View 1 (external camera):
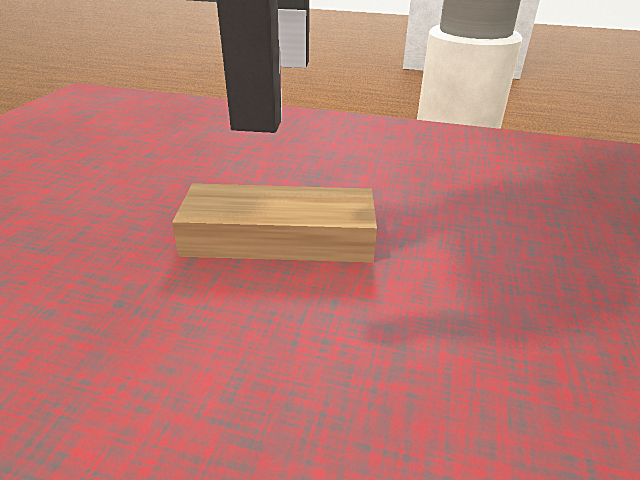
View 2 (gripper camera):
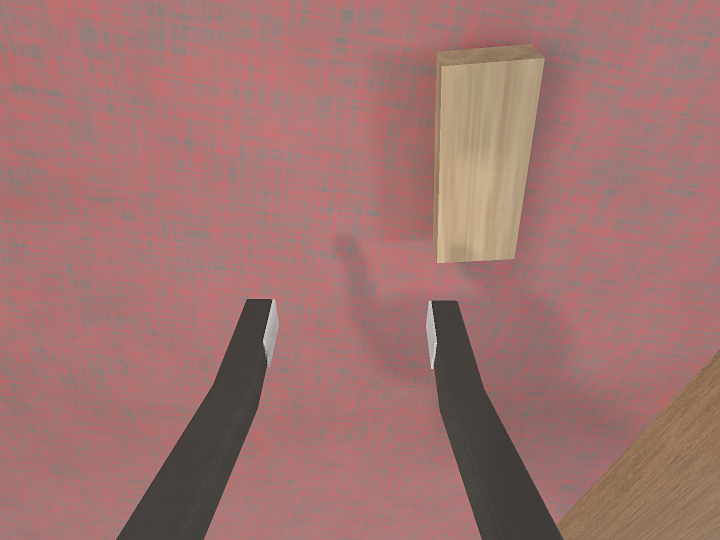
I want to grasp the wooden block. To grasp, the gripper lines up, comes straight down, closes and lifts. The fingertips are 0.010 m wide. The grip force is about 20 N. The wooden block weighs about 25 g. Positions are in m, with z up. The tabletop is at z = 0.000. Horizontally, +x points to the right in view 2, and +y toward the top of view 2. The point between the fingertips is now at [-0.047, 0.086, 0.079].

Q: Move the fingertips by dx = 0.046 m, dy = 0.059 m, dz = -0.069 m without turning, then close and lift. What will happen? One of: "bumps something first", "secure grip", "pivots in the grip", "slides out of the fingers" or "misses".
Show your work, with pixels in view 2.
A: Open fingertips: [435, 25] and [569, 24]
Their height above the table: 0.010 m
Way in: clear.
Between the pads: nothing. They close 0.003 m to the side of it.
Answer: misses

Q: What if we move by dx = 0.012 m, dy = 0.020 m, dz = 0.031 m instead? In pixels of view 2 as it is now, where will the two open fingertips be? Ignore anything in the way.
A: [304, 347] and [511, 349]

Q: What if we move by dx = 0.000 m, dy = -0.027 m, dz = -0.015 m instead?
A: [292, 339] and [416, 340]
